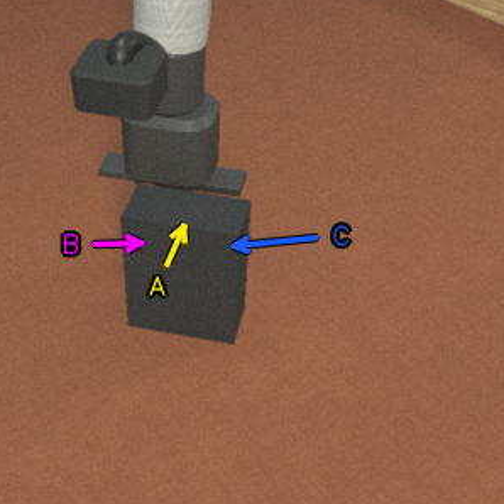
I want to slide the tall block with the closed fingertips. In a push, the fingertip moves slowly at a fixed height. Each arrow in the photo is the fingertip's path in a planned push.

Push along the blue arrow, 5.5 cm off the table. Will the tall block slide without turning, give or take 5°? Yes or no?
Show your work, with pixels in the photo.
The push goes from (316, 237) to (234, 246).
In the photo, it goes mostly left.
The center of mass is at (186, 265). Projected to the push's height, it's at (186, 250).
The push's line passes through the center of mass.
Pushing left, through the center of mass, slides it with almost no turn.
Answer: Yes
